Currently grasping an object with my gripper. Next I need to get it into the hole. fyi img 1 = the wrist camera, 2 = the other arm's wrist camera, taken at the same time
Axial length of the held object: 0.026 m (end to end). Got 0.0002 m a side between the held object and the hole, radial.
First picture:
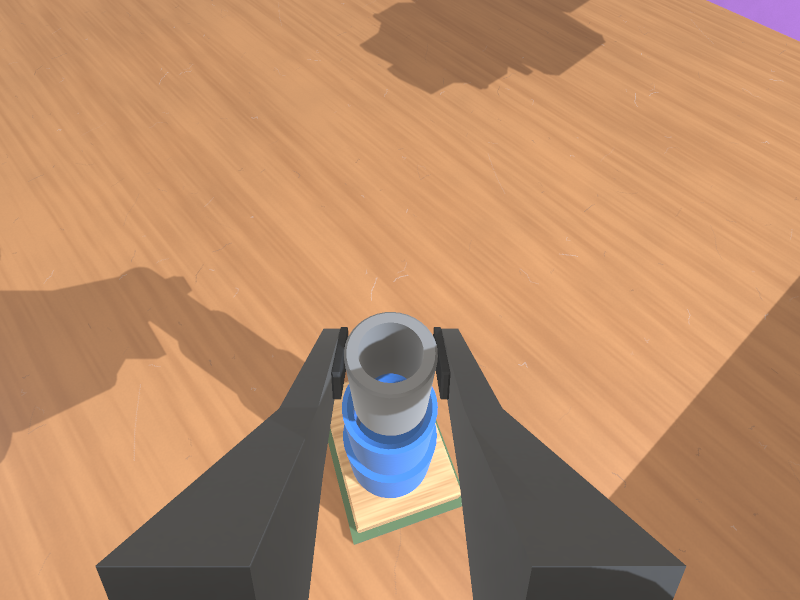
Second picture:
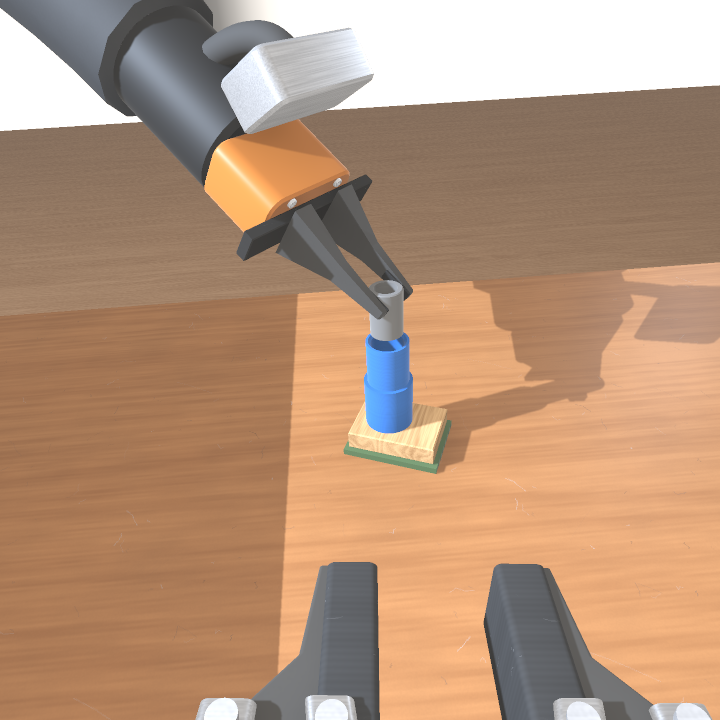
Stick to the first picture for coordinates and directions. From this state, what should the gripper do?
It's lined up and straight, so slide it straight in.
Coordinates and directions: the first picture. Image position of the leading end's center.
(390,398)
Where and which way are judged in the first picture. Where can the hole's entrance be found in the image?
(389,405)
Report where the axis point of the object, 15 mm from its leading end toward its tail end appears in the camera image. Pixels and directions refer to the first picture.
(390,373)
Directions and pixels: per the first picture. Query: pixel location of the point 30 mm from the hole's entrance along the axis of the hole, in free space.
(389,354)
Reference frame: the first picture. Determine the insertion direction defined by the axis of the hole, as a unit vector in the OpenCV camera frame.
[0.00, 0.50, 0.86]
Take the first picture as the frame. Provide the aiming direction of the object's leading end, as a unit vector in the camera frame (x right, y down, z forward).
[0.00, 0.50, 0.86]
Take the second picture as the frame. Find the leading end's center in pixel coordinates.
(386,331)
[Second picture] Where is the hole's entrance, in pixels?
(387,340)
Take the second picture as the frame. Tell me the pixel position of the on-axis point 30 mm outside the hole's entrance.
(386,290)
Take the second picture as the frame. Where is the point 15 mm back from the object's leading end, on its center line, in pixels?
(386,306)
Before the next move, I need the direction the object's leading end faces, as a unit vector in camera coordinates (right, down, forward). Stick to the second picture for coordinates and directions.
[0.05, 0.81, 0.59]
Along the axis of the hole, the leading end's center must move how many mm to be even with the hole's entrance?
5.5 mm
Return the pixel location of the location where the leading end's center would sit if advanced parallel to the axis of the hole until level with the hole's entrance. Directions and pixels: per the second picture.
(387,340)
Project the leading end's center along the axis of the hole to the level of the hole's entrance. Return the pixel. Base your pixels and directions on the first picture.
(390,405)
